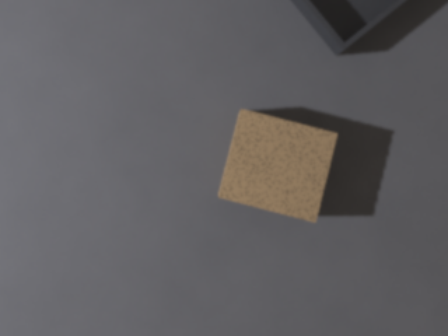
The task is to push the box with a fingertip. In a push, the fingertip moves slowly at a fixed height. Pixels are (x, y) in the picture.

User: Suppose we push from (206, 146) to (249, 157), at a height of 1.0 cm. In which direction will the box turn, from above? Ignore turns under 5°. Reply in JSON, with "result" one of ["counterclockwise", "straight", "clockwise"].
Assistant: {"result": "straight"}
